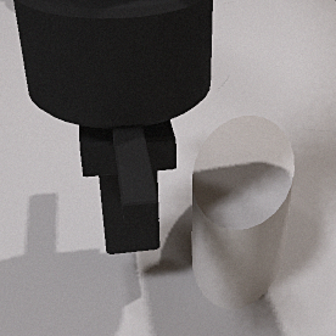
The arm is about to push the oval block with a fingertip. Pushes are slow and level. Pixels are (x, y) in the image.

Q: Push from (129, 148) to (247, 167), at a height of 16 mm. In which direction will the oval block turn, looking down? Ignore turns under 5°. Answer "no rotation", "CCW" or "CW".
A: CW
